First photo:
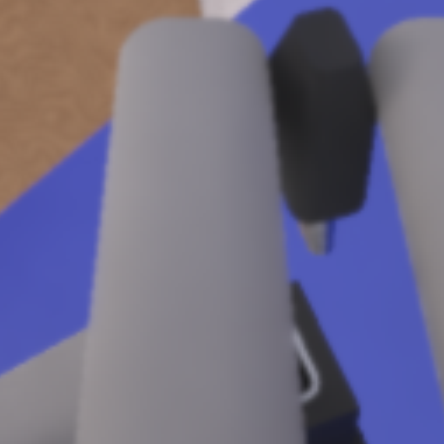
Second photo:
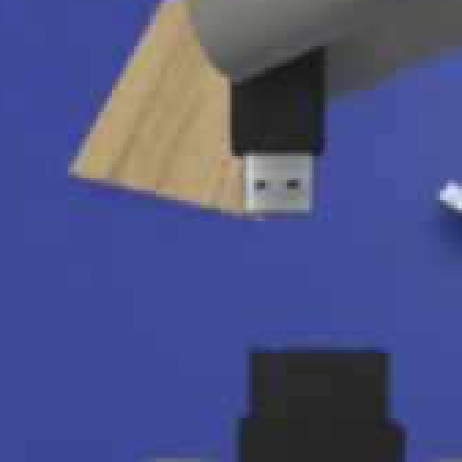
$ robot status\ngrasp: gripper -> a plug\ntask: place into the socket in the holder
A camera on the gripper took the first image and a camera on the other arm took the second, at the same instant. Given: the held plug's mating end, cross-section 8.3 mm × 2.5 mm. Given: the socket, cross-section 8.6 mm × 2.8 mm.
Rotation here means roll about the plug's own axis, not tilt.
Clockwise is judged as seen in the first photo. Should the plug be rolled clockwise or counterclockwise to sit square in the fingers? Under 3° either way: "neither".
Clockwise
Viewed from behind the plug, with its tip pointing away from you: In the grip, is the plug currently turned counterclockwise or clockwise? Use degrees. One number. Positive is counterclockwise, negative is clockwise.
16.8
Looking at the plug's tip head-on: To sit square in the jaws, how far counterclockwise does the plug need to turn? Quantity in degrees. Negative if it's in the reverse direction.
16.8
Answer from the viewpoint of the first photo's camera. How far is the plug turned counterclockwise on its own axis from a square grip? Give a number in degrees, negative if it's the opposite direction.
16.8
